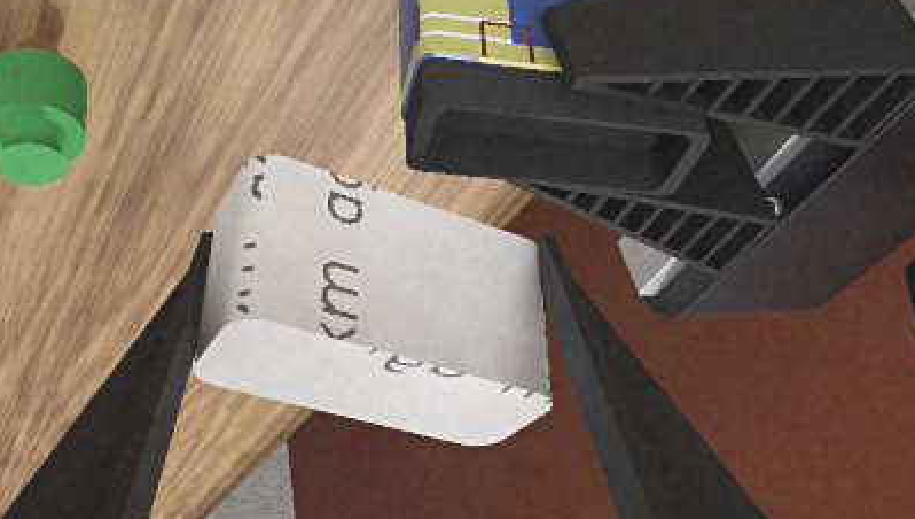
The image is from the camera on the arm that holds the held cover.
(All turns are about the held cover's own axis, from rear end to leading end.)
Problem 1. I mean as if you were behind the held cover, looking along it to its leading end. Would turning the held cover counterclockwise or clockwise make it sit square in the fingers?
Counterclockwise
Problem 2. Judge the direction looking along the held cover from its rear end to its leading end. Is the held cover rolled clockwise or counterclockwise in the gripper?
Clockwise
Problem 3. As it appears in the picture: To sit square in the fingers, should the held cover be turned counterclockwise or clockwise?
Counterclockwise
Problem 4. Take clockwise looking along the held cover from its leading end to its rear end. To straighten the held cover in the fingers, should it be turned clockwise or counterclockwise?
Clockwise
